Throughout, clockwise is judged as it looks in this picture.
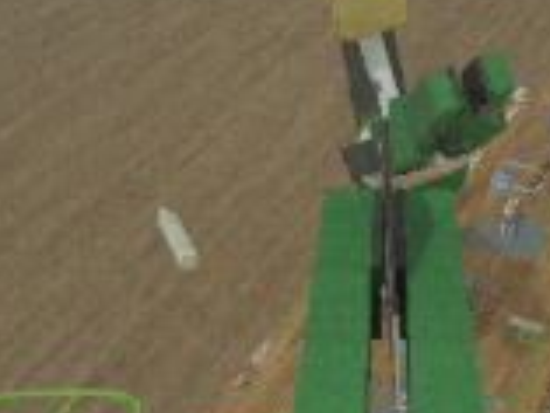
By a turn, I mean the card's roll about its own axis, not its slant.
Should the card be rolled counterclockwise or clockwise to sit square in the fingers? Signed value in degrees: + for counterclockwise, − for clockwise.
-2.7
